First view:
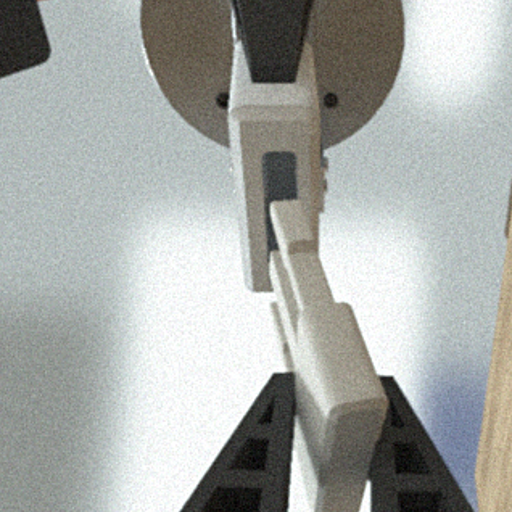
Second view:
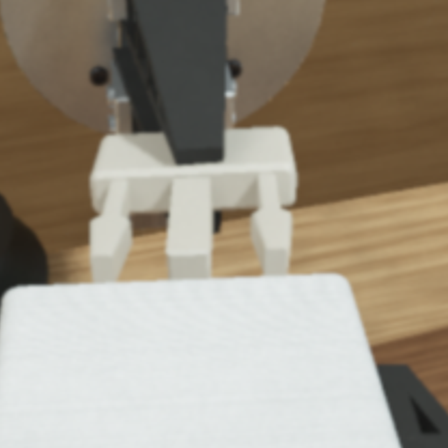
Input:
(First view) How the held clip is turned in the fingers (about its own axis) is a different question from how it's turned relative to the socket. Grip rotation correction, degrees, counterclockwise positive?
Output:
+4°
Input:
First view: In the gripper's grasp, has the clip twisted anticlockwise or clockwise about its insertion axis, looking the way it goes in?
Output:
Clockwise
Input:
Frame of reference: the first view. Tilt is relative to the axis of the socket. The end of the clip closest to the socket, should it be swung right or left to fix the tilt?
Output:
It should be swung right.
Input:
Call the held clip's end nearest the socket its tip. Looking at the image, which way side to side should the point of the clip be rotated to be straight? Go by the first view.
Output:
Right
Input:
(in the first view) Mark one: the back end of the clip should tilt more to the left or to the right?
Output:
left
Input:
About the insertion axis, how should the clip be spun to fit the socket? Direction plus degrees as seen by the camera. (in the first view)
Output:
CCW 3°
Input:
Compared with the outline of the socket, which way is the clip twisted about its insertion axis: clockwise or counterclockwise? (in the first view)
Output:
It's twisted clockwise.
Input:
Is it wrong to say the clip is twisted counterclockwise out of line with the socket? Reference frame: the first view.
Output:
Yes
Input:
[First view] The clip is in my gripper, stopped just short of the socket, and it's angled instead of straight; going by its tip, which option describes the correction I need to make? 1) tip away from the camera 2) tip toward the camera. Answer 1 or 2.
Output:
1
